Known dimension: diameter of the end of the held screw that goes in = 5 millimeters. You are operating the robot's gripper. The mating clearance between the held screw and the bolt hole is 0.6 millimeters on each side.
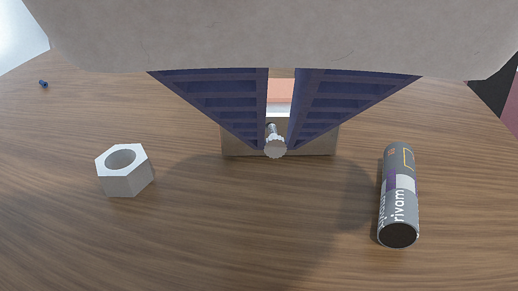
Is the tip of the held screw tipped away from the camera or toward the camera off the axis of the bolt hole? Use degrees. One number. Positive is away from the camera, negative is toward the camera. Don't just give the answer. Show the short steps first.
If it were straight, the held screw would be seen about 31° from end-on
It's seen about 30° from end-on
Its rear end leans 31 - 30 = 1° toward the camera, so its tip points away from the camera
=> +1
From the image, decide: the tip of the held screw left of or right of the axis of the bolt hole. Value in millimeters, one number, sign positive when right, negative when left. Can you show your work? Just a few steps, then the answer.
Tip at [271, 127], bolt hole at [269, 126]
Gap along the axis ≈ 6.4 mm
Pushed straight in, it lands at [271, 121]
Its miss has a component of 2.0 px right
Scale that way ≈ 1.67 px/mm
Offset = 2.0 / 1.67 = 1.2 mm
=> +1.2
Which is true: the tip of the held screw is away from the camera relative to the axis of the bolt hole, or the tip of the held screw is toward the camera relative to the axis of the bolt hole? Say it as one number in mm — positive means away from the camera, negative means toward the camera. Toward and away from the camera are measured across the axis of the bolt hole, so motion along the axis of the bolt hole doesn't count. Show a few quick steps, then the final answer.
Tip at [271, 127], bolt hole at [269, 126]
Gap along the axis ≈ 6.4 mm
Pushed straight in, it lands at [271, 121]
Its miss has a component of 5.0 px toward the camera
Scale that way ≈ 1.43 px/mm
Offset = 5.0 / 1.43 = 3.5 mm
=> -3.5
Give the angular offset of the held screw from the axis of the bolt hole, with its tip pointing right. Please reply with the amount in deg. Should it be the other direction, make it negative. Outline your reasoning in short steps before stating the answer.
Tip at [271, 127]
20 mm back along its center line: [275, 145]
If it were straight, that would be at [274, 147]
The difference has a component of 1.1 px right
At about 1.93 px/mm, that's 1.1 / 1.93 = 0.6 mm
Its rear end leans asin(0.6 / 20) = 2° that way, so its tip points left
=> -2
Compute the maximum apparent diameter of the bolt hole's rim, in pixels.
10 px
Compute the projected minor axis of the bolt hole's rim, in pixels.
9 px
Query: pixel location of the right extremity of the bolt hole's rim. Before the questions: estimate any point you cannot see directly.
[274, 126]
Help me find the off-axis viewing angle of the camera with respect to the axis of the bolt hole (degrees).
31°
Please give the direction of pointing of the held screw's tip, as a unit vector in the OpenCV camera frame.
[-0.04, -0.54, 0.84]
